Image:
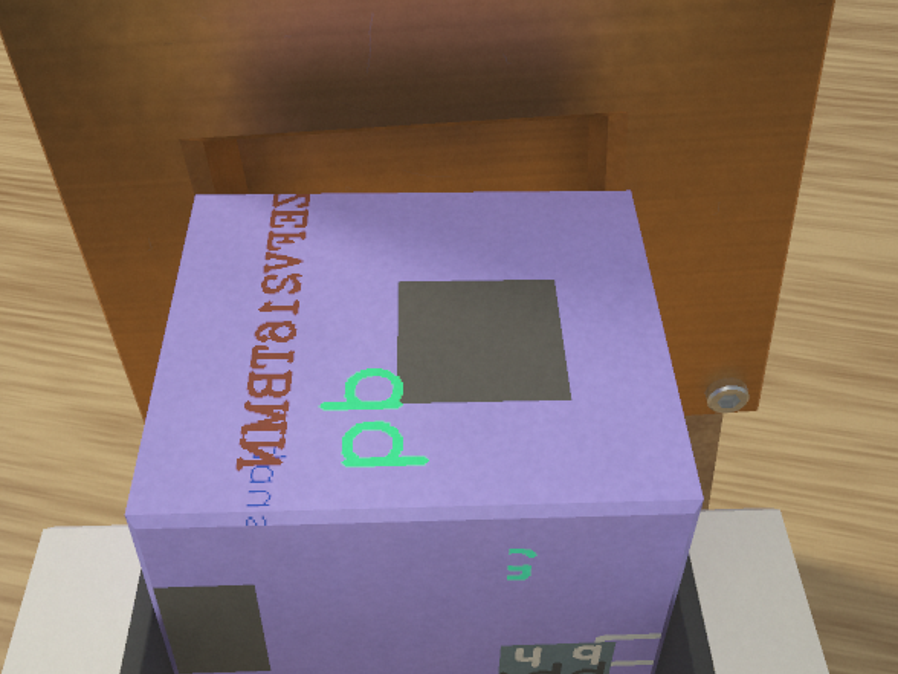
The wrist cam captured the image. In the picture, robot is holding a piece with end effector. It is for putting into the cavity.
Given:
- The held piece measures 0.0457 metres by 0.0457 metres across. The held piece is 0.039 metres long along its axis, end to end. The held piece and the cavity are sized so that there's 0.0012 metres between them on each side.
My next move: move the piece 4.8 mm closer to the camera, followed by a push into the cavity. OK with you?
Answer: Not yet. That move goes the wrong way. Twist the piece 4° counterclockwise, as seen from its rear end. Move the piece 4.8 mm farther from the camera. Then slide it straight in.
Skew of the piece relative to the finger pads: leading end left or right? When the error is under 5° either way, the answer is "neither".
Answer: neither
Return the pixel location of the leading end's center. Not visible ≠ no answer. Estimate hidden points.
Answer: (416, 333)
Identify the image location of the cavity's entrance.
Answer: (421, 284)
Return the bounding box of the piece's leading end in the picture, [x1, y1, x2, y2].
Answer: [204, 191, 621, 449]
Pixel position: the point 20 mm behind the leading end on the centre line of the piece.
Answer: (418, 476)
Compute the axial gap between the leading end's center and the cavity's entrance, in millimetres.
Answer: 12.9
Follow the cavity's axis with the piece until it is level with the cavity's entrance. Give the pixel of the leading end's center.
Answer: (416, 257)
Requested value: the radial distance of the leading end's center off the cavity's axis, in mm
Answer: 4.9
